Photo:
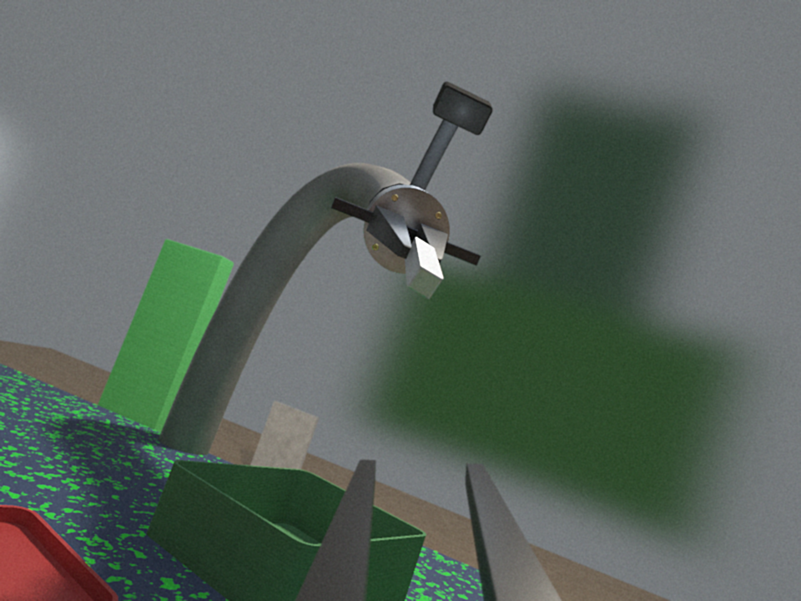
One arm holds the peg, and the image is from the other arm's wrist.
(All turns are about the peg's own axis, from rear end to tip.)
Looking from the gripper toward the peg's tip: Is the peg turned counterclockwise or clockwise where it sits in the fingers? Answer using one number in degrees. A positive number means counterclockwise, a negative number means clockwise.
10
